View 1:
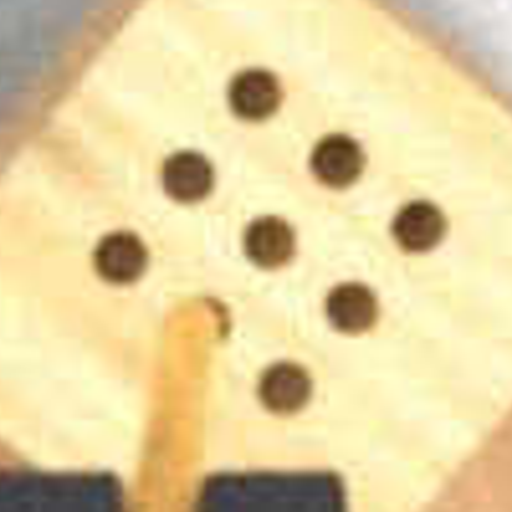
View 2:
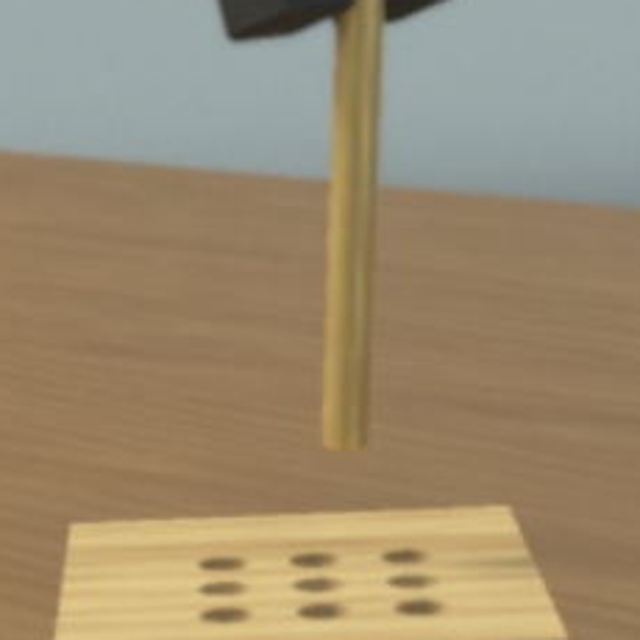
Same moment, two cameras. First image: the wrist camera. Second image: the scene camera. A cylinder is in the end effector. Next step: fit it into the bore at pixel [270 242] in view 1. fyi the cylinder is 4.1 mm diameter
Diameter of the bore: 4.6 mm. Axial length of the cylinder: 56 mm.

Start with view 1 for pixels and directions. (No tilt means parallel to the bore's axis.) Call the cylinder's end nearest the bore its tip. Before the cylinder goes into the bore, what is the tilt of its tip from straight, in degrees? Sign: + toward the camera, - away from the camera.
-2°
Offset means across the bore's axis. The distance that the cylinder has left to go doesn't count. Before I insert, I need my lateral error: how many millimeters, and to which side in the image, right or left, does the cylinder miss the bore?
6.8 mm, left
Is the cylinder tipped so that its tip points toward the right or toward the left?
Its tip points toward the right.
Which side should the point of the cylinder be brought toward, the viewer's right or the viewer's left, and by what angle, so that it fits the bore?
The viewer's left, 3°
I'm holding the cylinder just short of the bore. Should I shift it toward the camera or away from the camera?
I should shift it toward the camera.
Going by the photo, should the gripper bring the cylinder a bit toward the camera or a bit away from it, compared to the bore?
A bit toward the camera, 2.0 mm.
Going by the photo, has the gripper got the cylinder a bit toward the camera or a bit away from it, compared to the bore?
A bit away from the camera, 2.0 mm.
